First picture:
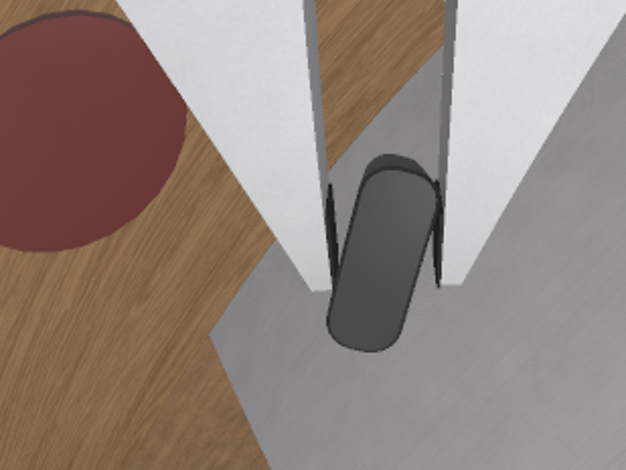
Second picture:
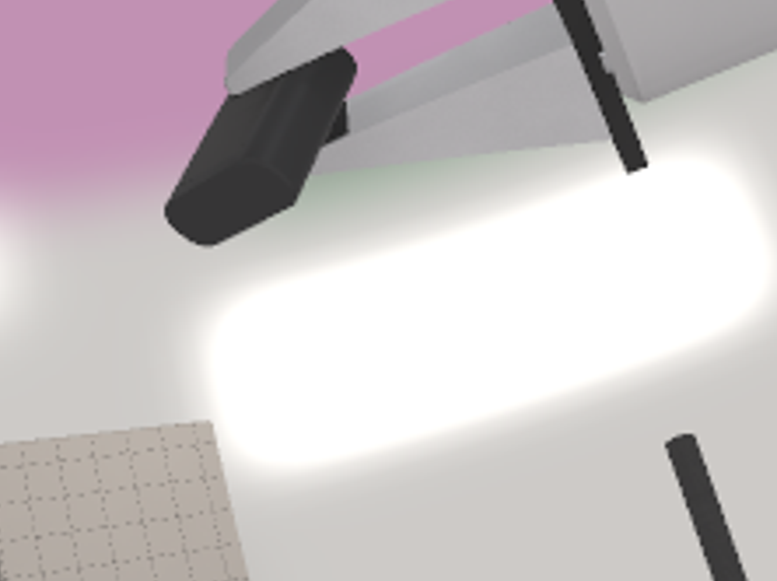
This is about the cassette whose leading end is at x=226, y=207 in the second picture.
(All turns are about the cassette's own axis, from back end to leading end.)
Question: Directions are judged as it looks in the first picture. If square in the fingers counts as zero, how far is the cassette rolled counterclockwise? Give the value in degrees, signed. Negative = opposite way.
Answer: -17

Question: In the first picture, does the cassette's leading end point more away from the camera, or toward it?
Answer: away

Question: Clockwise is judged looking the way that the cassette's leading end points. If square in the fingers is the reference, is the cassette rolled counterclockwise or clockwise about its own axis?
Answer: clockwise

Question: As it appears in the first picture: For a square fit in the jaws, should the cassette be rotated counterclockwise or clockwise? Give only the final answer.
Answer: counterclockwise
